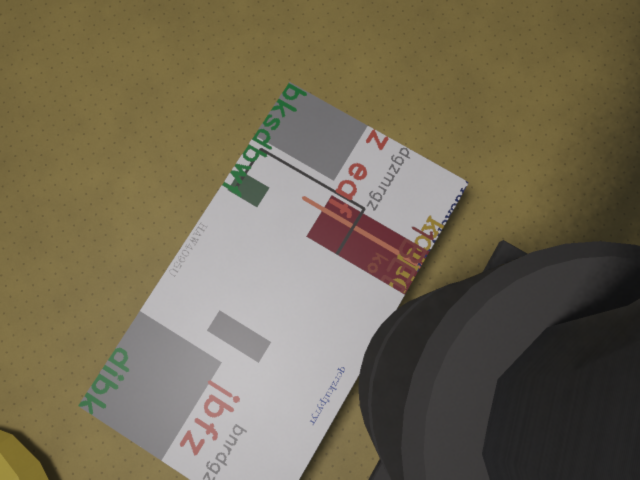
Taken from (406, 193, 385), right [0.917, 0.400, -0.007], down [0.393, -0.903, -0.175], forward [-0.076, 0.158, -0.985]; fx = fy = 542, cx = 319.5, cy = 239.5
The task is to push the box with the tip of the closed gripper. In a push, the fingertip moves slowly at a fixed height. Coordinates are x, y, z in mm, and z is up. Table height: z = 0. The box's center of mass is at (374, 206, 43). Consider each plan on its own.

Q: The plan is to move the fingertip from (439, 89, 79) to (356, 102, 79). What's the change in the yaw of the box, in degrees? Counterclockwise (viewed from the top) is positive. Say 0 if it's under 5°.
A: -25

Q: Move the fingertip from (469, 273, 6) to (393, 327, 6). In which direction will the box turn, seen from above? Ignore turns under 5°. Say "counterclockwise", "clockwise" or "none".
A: counterclockwise
